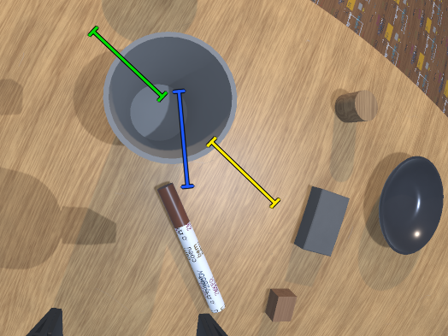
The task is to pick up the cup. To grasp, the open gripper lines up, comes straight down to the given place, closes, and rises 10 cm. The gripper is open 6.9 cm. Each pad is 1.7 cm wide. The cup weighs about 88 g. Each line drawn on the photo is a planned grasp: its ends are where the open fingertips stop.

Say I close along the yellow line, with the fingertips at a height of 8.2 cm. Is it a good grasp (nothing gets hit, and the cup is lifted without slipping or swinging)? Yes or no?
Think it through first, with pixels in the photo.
Open fingertips: [211, 141] and [275, 203]
Way in: a finger hits the cup at [225, 135].
Answer: No
